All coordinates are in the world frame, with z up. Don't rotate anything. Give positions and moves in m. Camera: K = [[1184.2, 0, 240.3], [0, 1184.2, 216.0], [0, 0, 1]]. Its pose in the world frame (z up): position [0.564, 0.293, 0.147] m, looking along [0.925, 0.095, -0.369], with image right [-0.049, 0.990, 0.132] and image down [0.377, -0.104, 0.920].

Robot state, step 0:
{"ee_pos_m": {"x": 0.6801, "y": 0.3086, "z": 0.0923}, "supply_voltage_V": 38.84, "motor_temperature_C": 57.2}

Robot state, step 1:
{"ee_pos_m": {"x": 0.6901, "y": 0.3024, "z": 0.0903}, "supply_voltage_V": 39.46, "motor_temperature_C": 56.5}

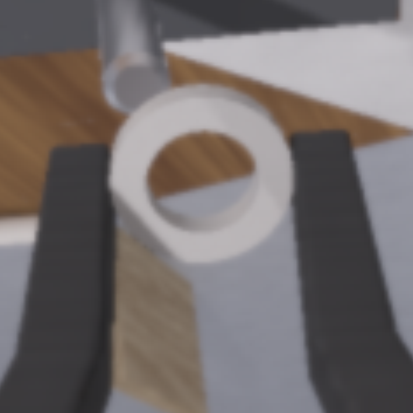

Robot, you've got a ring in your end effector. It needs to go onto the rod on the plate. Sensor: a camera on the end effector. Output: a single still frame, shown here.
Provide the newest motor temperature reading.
56.5 C
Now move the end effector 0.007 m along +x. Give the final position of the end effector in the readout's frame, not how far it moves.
{"x": 0.6971, "y": 0.3024, "z": 0.0903}
